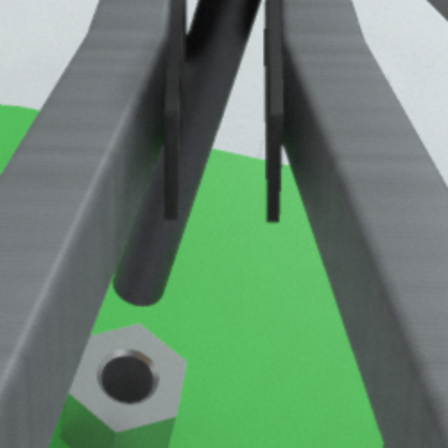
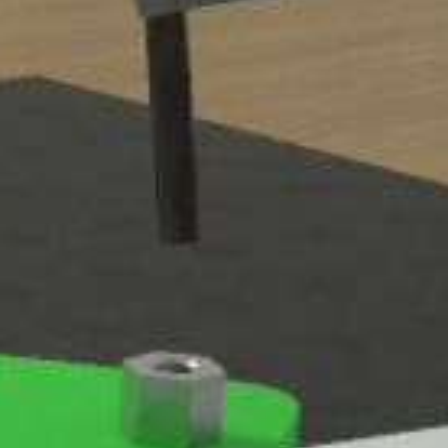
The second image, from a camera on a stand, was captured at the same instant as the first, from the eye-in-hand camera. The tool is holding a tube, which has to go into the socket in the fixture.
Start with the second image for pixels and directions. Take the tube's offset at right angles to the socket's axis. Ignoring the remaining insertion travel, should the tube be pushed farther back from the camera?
Yes.
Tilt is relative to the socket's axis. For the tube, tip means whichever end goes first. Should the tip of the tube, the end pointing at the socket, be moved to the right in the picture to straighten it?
No
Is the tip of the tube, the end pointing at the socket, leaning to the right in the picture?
Yes
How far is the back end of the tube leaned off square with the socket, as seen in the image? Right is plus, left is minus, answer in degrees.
-8°
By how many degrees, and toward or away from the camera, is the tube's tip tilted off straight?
5 degrees, toward the camera.
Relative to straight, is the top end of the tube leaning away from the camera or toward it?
It leans 5 degrees away from the camera.
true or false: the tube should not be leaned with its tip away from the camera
false
